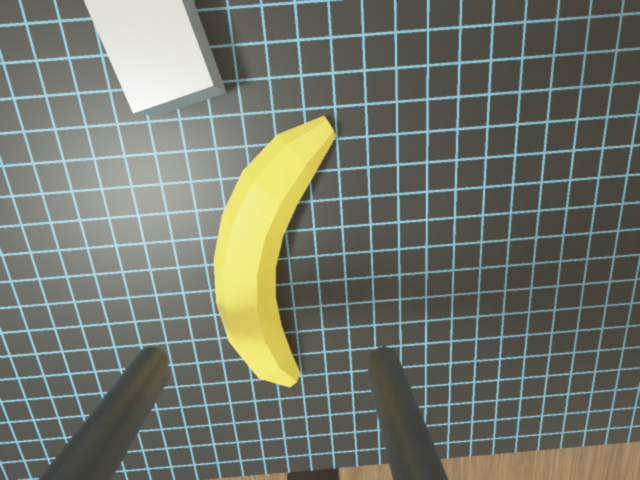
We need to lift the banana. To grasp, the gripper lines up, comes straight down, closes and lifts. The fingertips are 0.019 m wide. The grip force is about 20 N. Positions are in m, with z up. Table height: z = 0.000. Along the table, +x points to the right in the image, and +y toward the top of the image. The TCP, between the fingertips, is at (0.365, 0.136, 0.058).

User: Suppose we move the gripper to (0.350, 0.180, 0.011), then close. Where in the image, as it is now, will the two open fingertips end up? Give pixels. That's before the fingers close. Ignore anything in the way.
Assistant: (165, 233) and (327, 234)

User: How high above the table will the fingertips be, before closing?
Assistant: 0.011 m

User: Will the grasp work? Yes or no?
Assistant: Yes

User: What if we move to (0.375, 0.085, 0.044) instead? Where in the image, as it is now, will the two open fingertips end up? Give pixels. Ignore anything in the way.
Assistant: (213, 437) and (378, 436)

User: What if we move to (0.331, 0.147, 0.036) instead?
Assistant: (110, 316) and (289, 316)
